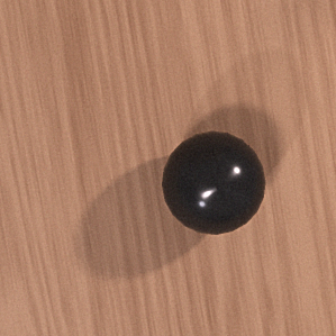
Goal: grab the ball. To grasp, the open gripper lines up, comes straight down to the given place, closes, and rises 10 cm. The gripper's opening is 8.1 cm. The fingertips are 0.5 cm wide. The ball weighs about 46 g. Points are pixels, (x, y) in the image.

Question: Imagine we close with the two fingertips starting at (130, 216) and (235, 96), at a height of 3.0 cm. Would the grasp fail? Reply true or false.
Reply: true
